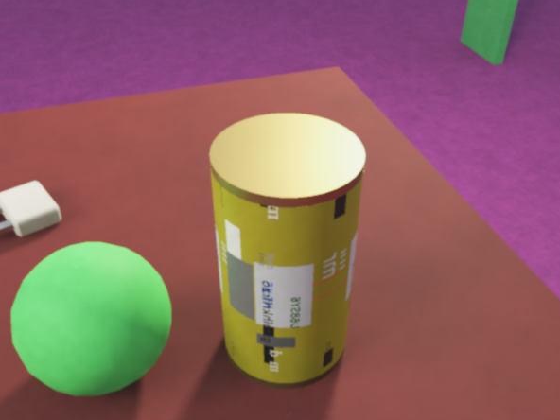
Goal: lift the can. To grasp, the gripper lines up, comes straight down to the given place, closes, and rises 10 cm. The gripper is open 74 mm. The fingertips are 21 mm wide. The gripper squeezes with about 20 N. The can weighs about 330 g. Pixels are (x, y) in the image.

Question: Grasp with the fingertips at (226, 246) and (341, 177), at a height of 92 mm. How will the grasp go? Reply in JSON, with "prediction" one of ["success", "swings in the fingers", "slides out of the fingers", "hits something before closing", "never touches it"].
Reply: {"prediction": "success"}
